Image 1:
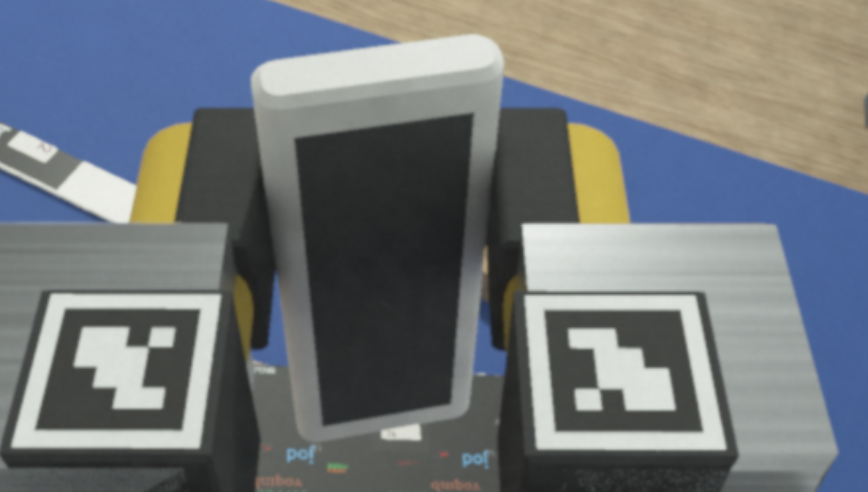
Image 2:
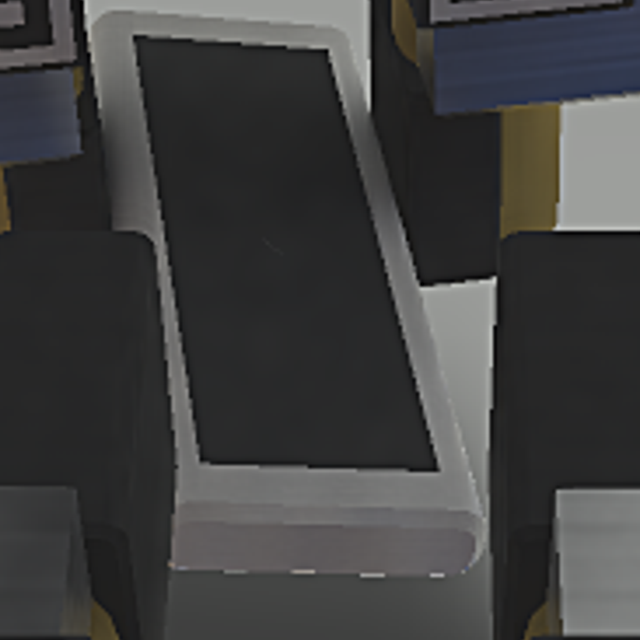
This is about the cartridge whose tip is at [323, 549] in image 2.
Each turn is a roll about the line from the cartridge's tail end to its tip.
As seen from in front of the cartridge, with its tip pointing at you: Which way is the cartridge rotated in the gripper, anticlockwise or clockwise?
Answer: Clockwise

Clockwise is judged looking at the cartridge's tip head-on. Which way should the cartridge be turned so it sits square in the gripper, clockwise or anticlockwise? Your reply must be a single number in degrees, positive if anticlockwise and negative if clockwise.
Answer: 11.6
